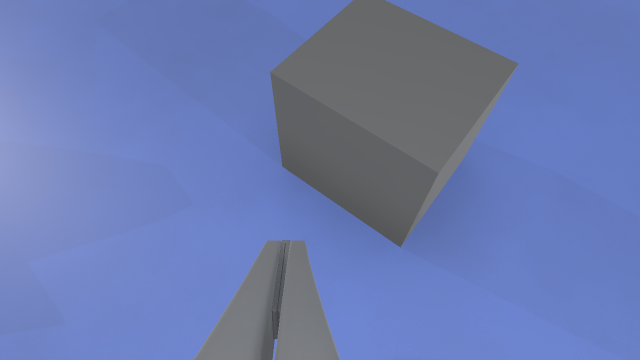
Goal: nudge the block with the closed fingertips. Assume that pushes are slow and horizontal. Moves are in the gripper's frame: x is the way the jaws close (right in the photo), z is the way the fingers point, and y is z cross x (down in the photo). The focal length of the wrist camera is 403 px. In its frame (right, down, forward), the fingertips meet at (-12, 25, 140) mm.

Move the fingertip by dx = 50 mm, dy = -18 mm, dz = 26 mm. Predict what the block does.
It slides, and turns counterclockwise by about 20° (seen from above).

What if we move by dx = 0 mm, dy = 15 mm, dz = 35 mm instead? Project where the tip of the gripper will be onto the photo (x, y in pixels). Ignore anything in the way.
(292, 235)

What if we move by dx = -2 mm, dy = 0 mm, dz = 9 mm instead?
(282, 238)

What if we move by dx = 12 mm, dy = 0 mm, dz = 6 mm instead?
(319, 242)

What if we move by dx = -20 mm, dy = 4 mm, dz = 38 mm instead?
(245, 210)

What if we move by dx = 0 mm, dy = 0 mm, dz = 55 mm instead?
(294, 185)

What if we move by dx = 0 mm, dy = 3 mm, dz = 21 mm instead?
(290, 228)
